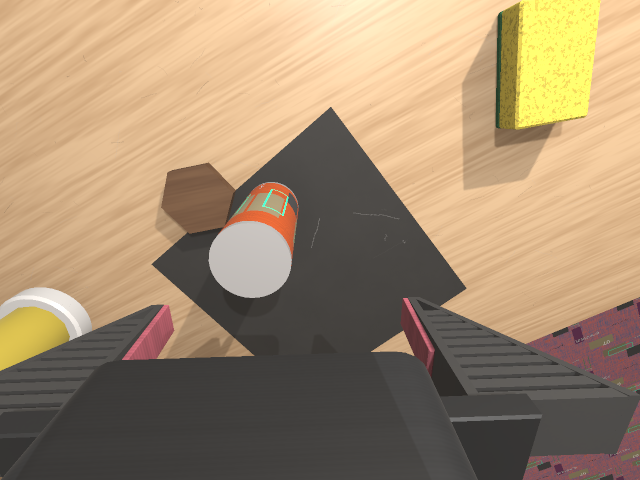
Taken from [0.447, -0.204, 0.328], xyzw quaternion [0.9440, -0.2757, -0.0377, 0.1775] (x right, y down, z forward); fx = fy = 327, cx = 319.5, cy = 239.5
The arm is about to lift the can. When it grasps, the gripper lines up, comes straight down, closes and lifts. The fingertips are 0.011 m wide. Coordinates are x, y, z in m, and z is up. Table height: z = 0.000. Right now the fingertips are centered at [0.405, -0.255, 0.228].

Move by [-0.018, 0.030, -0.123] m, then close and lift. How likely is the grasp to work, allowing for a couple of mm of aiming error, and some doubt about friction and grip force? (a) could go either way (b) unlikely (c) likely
b

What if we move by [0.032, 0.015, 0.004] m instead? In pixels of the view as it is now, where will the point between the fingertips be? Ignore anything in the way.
[344, 238]

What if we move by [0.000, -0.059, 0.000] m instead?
[368, 416]

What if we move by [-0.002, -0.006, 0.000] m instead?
[292, 329]

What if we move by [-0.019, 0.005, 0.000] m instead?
[235, 328]
